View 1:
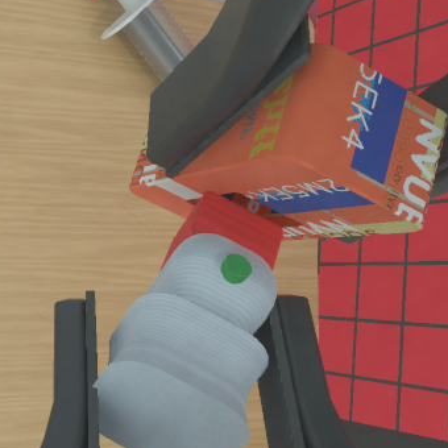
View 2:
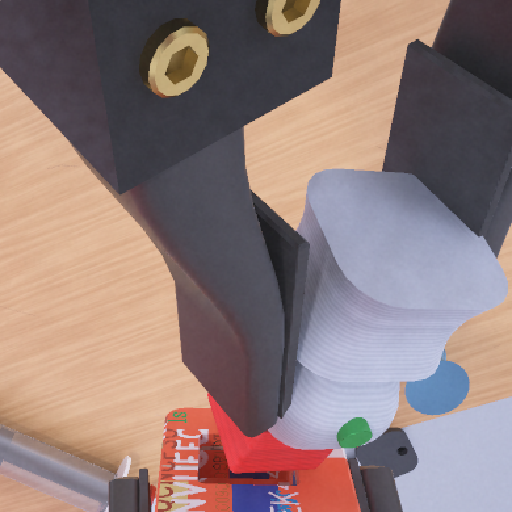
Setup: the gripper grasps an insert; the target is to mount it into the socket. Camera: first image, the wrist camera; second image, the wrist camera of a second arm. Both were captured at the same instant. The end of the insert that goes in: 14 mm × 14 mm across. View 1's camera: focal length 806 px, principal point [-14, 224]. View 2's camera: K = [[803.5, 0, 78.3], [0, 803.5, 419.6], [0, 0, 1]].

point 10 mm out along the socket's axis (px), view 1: [226, 268]
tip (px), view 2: [260, 432]
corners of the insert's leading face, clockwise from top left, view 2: [207, 395], [286, 394], [314, 469], [231, 473]
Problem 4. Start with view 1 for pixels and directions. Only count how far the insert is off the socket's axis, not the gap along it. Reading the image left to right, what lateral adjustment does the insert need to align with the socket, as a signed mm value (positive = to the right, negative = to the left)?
+1.5 mm
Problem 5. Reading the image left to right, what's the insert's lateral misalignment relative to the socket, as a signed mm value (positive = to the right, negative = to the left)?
-1.5 mm
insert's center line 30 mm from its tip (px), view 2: [361, 296]
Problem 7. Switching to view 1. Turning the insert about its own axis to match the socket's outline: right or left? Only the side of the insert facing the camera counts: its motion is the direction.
right
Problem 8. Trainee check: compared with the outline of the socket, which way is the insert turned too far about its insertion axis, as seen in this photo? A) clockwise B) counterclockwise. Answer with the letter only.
B
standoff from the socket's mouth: 4.5 mm
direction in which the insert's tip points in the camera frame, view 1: [0.42, -0.64, 0.65]
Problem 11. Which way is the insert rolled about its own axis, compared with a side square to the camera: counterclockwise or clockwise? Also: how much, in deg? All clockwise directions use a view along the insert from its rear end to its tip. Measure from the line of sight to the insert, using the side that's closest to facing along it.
clockwise, 12.7 deg
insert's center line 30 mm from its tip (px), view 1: [179, 367]
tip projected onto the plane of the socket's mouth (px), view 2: [258, 458]
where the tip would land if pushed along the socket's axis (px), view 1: [234, 208]
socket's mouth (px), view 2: [246, 458]
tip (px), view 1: [226, 233]
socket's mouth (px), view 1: [242, 212]
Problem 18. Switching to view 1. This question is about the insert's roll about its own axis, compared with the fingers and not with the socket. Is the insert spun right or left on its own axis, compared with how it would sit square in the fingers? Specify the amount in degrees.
right, 22.0 deg
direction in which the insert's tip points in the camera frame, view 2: [-0.21, 0.54, 0.81]
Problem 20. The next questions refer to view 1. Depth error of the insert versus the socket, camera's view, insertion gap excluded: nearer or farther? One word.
nearer
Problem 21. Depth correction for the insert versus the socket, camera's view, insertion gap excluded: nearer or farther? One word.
farther
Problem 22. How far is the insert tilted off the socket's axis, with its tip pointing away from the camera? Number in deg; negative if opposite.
31.7
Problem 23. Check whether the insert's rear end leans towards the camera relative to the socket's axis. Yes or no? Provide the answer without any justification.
yes
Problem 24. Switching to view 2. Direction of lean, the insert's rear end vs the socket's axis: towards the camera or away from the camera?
towards
